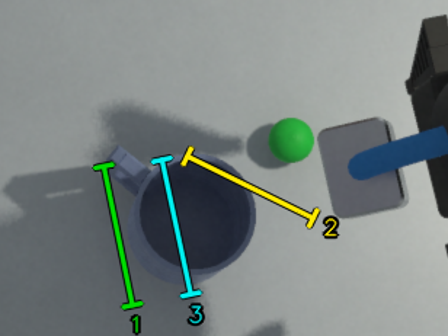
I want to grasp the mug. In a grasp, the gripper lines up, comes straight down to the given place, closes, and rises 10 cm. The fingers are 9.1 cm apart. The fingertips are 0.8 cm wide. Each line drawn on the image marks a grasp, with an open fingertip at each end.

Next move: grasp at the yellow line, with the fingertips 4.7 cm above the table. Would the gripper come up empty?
Yes
